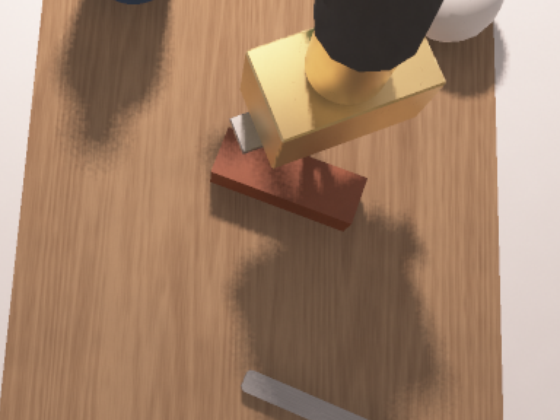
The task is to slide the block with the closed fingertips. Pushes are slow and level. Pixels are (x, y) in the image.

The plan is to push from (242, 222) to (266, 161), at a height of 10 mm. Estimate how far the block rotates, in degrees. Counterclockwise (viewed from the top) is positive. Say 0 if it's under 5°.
-31
